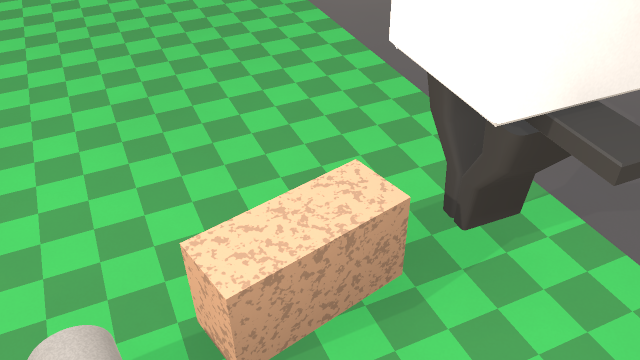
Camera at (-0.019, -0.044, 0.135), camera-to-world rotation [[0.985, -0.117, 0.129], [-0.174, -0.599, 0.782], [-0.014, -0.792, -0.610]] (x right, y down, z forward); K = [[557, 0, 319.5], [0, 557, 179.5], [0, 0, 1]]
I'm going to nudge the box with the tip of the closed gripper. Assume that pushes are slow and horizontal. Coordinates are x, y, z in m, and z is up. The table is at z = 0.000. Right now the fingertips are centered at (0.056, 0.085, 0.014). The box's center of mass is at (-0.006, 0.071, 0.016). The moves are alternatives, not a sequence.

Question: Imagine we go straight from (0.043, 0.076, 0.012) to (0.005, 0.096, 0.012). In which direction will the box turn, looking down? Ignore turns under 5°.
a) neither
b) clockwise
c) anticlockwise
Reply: c

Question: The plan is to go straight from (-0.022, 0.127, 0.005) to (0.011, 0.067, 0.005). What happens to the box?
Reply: It slides, and turns clockwise by about 40° (seen from above).

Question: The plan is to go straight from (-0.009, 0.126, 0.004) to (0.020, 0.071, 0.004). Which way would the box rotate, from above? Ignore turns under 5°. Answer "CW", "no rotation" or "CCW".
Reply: CW

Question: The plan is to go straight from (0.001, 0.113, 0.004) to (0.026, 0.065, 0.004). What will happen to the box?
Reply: It slides, and turns clockwise by about 65° (seen from above).

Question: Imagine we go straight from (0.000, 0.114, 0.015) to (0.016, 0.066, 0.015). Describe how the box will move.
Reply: It slides, and turns clockwise by about 55° (seen from above).

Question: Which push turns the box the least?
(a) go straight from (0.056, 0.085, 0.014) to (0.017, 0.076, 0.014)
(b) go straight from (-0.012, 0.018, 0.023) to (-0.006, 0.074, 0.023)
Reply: (a)

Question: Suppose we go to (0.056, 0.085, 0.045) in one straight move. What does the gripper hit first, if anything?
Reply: Nothing

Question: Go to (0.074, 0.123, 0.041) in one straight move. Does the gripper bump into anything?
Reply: No
